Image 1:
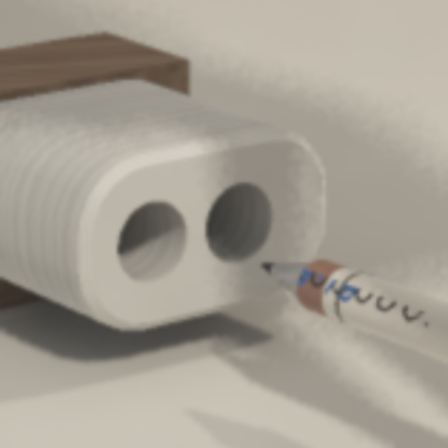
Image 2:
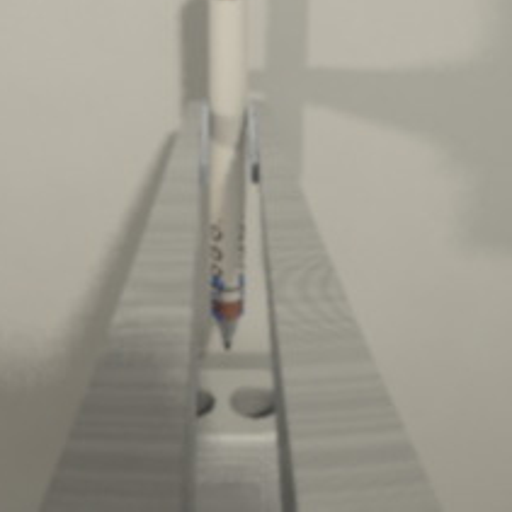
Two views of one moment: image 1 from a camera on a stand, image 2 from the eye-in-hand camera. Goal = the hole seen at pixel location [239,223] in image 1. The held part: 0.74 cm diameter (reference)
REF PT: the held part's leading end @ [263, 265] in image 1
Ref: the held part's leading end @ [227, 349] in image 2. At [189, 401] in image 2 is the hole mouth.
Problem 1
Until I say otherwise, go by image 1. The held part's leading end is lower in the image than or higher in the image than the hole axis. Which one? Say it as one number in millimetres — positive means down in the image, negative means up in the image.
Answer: 4
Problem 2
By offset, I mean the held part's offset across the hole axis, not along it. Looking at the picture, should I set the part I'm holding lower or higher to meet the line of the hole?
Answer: higher
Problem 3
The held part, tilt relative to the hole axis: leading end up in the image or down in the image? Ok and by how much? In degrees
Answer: Down, 1 degree
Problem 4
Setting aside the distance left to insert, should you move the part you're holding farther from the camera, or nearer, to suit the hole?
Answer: Farther
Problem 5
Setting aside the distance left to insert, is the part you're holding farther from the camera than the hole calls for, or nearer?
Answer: Nearer
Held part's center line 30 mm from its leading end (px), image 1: [401, 315]
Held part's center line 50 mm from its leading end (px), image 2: [227, 167]
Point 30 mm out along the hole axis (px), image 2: [188, 308]
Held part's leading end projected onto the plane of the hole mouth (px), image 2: [226, 400]
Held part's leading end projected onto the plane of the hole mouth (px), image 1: [191, 236]
